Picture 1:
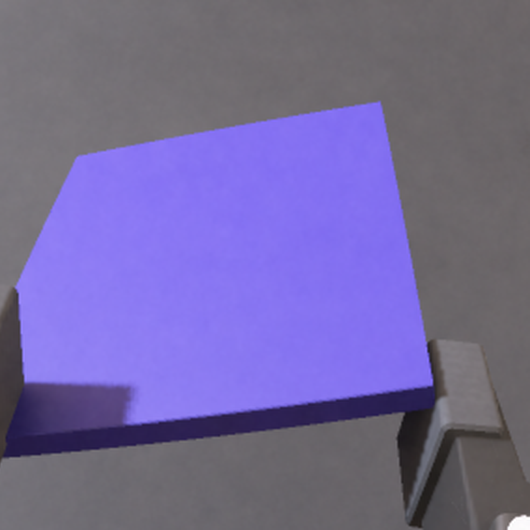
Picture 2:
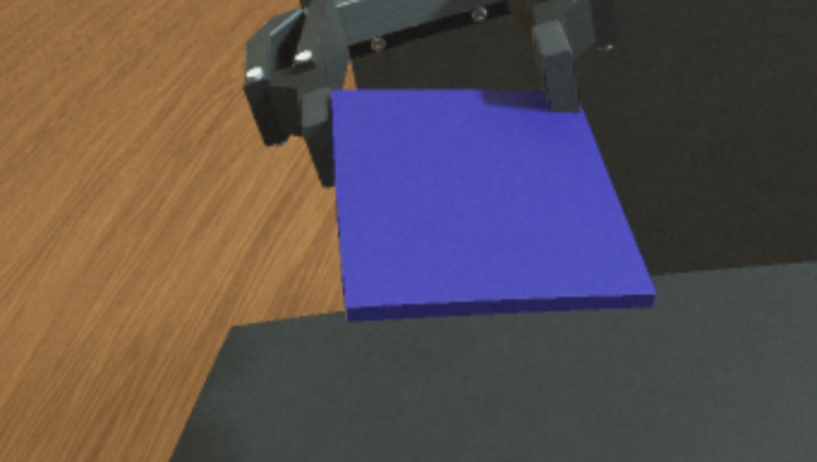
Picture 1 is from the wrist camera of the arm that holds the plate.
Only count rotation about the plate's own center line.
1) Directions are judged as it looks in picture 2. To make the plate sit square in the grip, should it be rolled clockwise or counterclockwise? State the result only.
Counterclockwise
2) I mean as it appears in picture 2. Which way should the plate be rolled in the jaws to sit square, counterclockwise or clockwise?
Counterclockwise
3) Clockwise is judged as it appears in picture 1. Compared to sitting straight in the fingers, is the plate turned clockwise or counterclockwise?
Counterclockwise
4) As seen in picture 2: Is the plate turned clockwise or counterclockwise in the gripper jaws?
Clockwise
